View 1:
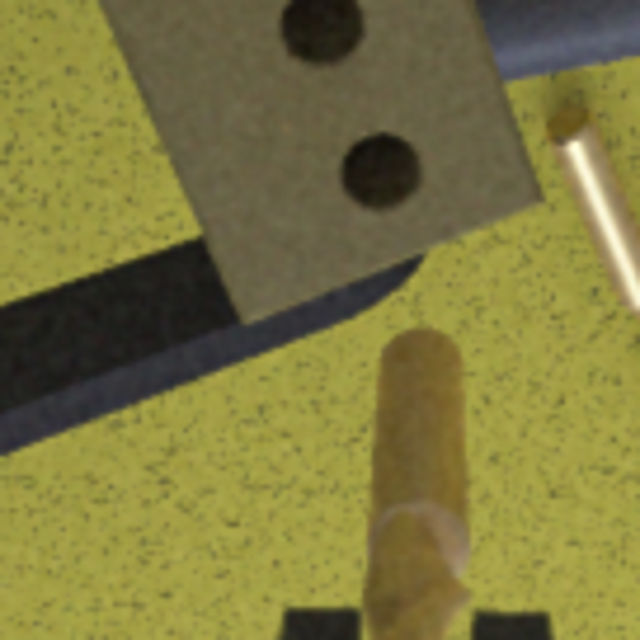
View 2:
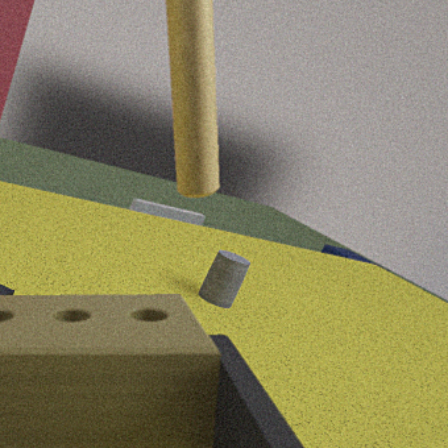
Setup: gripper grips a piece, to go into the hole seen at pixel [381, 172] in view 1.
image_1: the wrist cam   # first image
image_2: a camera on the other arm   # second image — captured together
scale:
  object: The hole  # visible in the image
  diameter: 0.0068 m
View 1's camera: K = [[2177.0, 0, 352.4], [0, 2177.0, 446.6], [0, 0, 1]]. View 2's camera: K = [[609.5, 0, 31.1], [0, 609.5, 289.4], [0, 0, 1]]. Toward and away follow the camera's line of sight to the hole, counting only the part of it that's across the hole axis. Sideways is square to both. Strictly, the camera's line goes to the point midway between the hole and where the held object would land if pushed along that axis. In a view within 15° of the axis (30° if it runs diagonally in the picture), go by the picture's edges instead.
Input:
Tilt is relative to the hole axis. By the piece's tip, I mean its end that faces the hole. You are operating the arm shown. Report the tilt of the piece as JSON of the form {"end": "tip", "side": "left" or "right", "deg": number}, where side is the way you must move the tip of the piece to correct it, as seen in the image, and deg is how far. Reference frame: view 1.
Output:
{"end": "tip", "side": "left", "deg": 7}
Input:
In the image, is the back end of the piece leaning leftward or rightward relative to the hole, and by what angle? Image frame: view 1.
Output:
Leftward, 7°
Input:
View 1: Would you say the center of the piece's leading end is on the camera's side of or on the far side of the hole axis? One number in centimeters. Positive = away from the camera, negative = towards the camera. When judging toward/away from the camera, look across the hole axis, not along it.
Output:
0.7
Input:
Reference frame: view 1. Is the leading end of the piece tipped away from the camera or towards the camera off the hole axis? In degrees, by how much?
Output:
Away, 8°
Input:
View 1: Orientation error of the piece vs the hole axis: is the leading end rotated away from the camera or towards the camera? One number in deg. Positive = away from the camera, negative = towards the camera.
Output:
8
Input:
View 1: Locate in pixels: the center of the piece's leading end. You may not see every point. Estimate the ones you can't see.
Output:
[421, 364]
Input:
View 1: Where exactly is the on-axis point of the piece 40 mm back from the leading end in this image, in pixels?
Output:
[417, 602]
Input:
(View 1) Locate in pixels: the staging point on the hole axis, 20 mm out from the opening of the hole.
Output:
[420, 265]
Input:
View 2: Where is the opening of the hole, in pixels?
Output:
[148, 314]
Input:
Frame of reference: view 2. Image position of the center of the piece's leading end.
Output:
[198, 192]
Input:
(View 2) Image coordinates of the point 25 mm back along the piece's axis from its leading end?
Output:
[190, 27]
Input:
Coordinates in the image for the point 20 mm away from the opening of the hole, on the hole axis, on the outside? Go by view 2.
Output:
[153, 202]
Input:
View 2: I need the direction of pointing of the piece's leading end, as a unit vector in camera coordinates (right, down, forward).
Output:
[0.16, 0.89, 0.42]
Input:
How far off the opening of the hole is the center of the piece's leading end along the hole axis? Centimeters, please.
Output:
2.2 cm
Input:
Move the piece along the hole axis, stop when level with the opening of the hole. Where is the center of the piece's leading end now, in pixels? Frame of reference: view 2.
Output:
[189, 319]
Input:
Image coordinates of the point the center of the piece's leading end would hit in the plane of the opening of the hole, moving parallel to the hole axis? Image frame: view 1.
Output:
[378, 253]
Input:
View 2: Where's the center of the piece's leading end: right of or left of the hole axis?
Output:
Right
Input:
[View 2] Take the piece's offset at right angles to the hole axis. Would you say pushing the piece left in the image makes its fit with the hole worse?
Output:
No
